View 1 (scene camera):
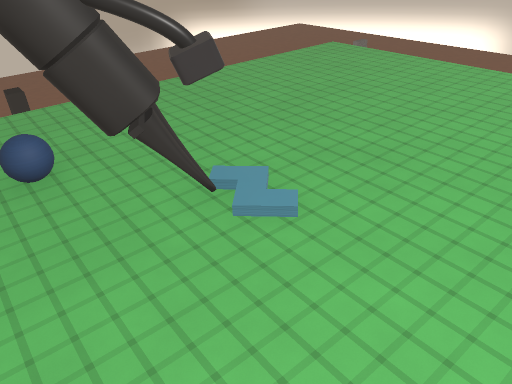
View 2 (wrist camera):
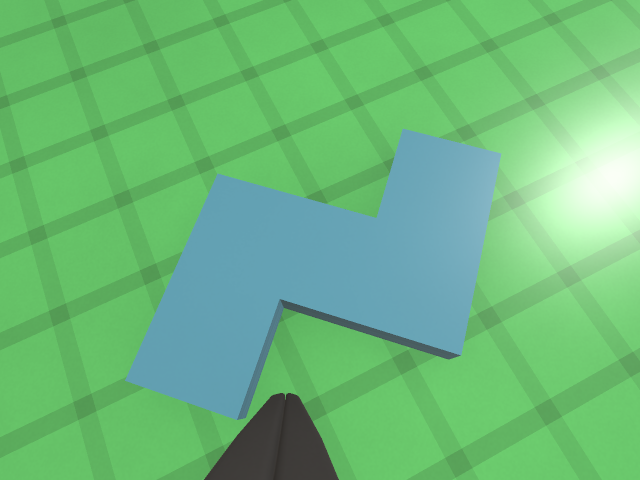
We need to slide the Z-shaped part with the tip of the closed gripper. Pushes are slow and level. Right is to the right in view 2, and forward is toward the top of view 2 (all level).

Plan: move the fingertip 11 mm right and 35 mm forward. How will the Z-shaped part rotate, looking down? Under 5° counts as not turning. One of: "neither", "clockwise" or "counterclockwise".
neither
